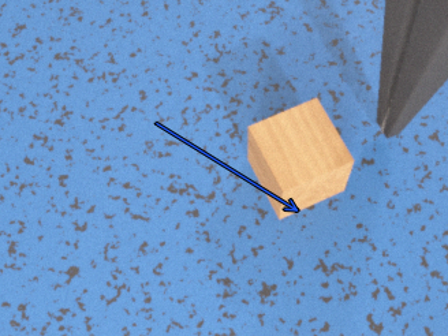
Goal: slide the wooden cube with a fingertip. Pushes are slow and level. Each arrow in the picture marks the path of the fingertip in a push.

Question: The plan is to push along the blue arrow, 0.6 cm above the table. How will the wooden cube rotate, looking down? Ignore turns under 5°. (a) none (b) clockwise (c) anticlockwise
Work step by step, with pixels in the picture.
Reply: The push goes from (156, 123) to (296, 210).
In the picture, it goes mostly right.
The center of mass is at (297, 159). Projected to the push's height, it's at (296, 168).
The push's line passes below the center of mass.
Pushing right, below the center of mass, turns it counterclockwise.
Answer: c
